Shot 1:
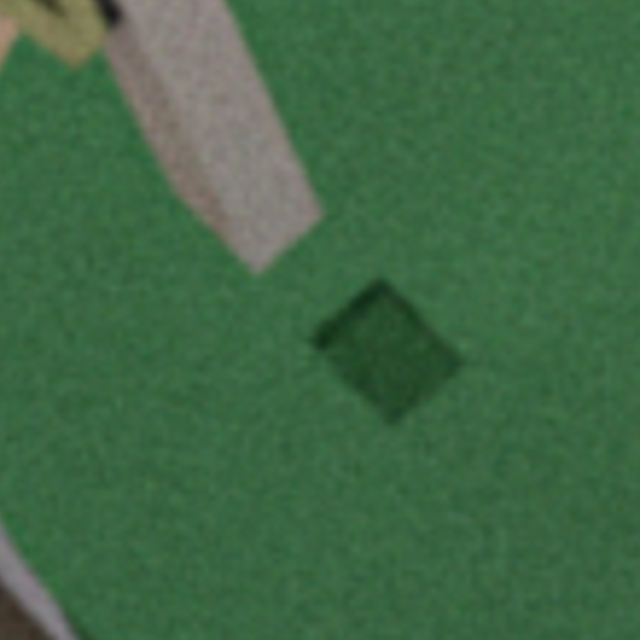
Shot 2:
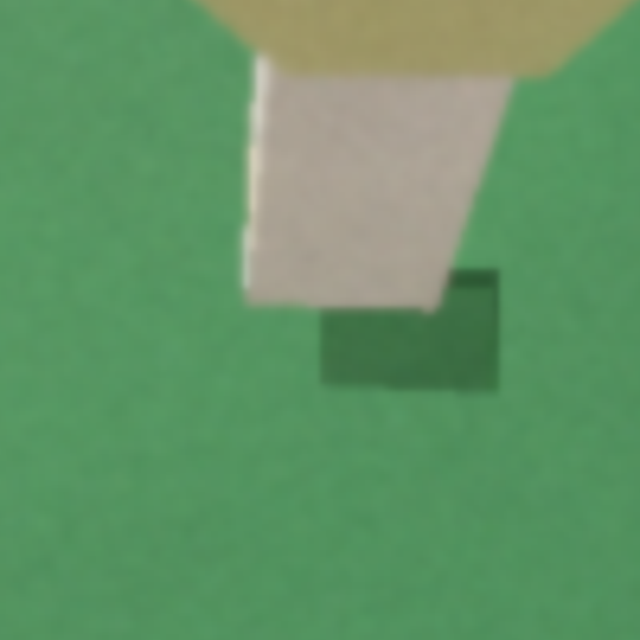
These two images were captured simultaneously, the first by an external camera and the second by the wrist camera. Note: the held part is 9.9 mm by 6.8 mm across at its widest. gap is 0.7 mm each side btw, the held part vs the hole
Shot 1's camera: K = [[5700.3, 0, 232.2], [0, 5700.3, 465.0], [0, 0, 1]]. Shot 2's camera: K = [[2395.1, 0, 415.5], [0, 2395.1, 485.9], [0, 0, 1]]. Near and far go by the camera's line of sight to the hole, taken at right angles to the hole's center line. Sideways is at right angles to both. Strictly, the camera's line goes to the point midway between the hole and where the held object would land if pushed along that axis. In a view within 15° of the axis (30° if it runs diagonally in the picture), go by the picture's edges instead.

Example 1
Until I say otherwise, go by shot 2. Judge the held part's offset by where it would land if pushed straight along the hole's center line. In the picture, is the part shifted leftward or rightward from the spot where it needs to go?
It's shifted leftward.

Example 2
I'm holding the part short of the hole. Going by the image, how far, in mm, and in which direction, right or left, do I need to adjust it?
5 mm, right

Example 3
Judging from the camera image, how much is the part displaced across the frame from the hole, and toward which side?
5 mm toward the left

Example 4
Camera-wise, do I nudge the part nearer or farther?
farther

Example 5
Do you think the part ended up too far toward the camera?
Yes
